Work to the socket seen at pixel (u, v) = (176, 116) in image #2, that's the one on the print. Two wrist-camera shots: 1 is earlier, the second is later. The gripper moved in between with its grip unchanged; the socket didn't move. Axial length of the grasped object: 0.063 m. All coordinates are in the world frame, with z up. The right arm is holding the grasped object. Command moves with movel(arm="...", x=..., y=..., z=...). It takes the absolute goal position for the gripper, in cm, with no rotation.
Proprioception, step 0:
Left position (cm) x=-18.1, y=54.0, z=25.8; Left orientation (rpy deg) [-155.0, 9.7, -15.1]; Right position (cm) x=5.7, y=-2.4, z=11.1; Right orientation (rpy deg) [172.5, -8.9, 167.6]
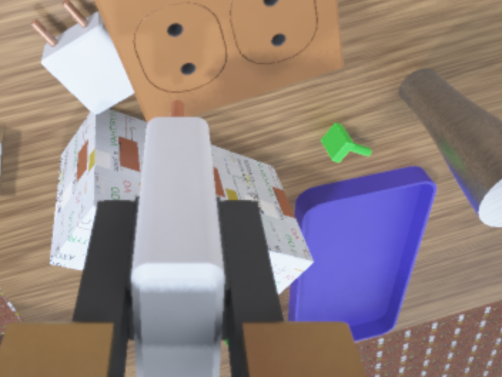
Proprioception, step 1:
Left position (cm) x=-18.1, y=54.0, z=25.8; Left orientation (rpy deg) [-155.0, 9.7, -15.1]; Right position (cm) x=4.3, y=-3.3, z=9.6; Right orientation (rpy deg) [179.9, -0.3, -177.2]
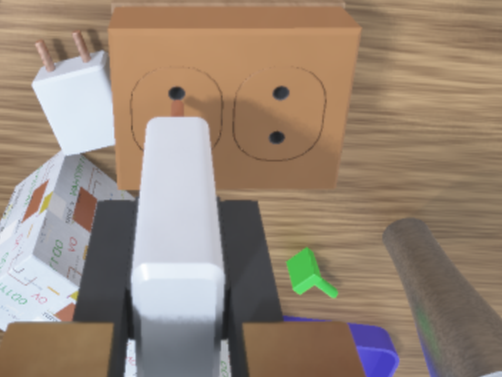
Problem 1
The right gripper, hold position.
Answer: movel(arm="right", x=4.3, y=-3.3, z=9.6)
